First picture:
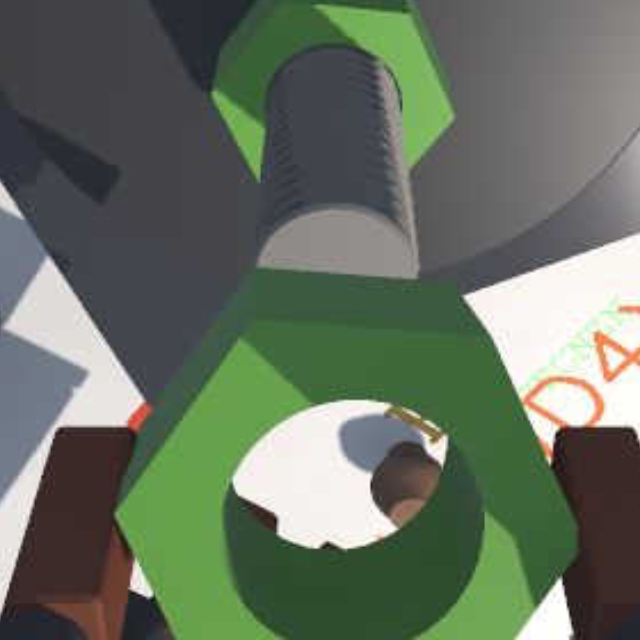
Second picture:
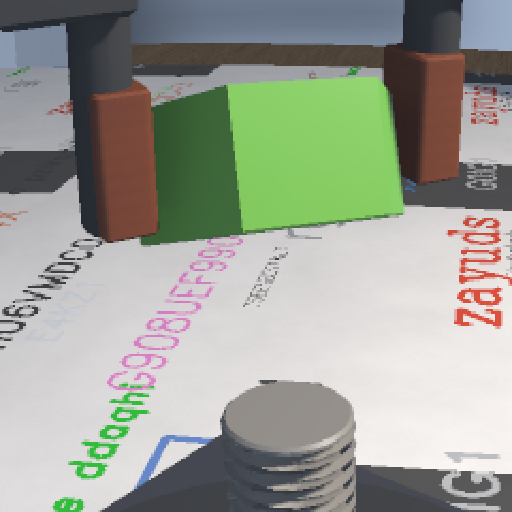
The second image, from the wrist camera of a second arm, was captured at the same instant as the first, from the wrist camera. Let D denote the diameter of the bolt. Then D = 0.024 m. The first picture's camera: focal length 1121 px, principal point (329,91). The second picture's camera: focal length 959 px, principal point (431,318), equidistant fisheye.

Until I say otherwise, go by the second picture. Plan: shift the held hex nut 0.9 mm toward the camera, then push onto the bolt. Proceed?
Not yet. Tilt the held hex nut's rear end 5° right and 21° toward the camera, pivoting on its leading end. Then make that move, and slide it straight on.
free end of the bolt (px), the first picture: (335,276)
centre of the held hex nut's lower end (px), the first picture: (336,442)
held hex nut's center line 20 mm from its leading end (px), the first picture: (353,527)
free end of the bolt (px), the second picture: (287,412)
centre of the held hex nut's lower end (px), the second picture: (278,229)
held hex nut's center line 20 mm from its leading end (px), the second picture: (264,104)
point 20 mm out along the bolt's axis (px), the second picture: (283,307)
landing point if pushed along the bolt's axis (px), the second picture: (285,409)
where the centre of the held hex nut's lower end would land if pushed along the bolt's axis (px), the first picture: (335,270)
